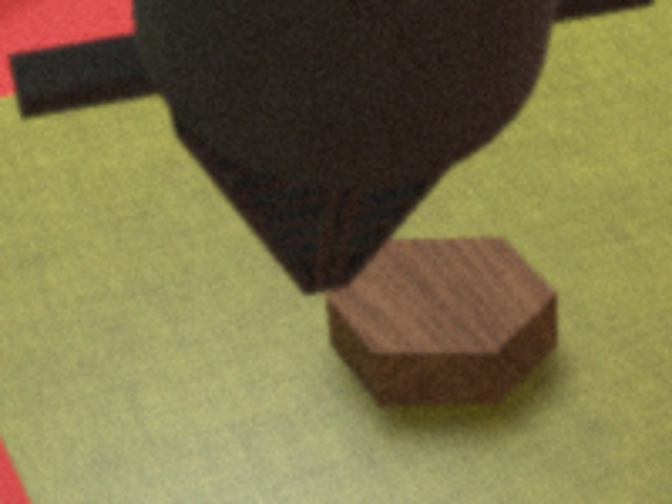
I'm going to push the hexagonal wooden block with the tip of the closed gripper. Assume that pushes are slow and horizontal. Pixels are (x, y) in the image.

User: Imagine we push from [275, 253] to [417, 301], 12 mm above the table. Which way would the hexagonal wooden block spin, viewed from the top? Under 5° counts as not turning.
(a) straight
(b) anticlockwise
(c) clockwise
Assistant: a
